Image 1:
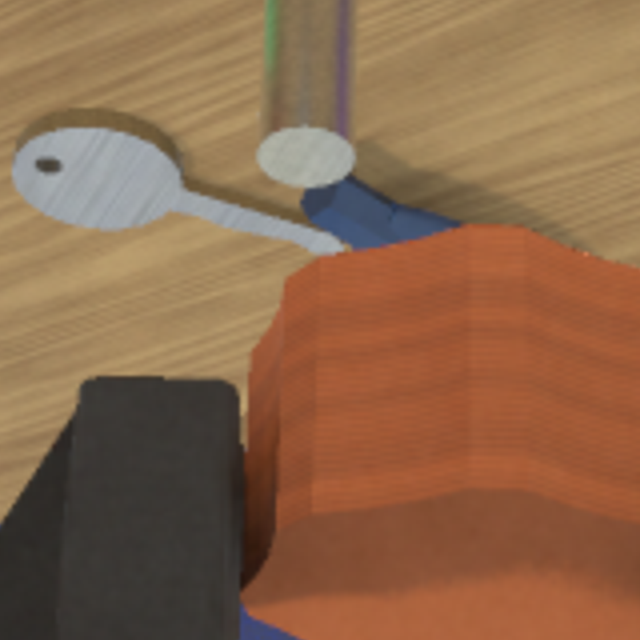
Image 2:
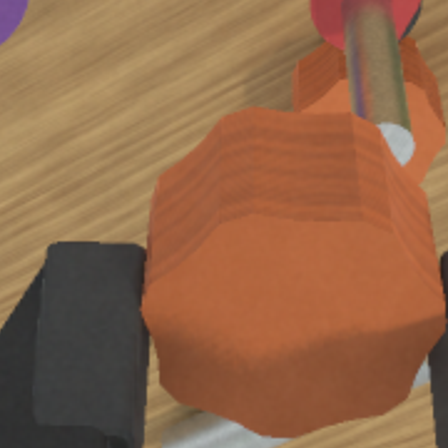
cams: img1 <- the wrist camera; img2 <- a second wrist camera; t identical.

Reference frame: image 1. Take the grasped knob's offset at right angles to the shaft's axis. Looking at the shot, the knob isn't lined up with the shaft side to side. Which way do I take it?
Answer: Left
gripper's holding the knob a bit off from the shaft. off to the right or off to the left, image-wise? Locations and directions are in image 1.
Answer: to the right
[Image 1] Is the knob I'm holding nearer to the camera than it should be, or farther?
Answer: It's farther than it should be.
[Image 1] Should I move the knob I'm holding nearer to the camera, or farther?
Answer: I should move it nearer.
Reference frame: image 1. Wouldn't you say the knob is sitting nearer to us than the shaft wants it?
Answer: No
